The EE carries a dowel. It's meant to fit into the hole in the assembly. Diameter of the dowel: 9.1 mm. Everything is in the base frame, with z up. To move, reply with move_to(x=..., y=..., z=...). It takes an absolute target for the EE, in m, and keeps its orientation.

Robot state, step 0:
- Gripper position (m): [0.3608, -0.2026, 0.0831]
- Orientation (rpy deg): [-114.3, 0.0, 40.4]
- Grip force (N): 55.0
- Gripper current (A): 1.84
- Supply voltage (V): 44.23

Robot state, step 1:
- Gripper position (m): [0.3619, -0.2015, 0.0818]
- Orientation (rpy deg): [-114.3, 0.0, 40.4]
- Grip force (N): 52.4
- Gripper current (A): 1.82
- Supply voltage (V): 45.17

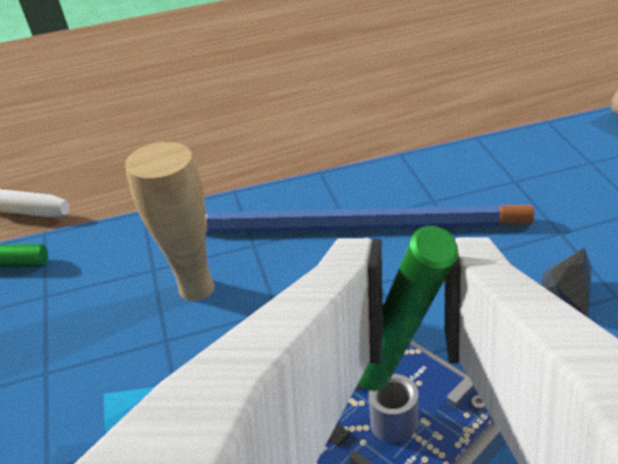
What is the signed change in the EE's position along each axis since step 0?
[0.0011, 0.0011, -0.0013]

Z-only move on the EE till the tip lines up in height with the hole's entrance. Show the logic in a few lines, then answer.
Now at [0.3619, -0.2015, 0.0818]
Move by [0.0000, 0.0000, -0.0133]
x: 0.3619 + 0.0000 = 0.3619
y: -0.2015 + 0.0000 = -0.2015
z: 0.0818 - 0.0133 = 0.0685
Answer: move_to(x=0.3619, y=-0.2015, z=0.0685)

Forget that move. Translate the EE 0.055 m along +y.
move_to(x=0.3619, y=-0.1465, z=0.0818)
